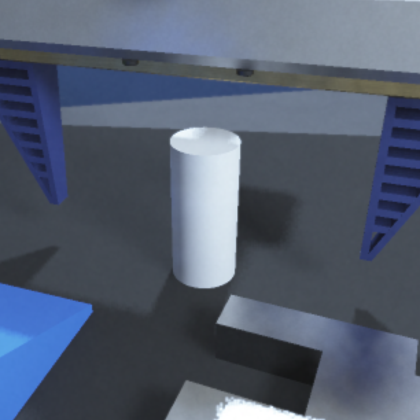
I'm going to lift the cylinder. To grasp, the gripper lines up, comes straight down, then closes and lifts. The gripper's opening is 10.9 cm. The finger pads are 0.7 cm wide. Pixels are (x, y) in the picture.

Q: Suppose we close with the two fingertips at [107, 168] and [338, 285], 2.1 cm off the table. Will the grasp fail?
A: No
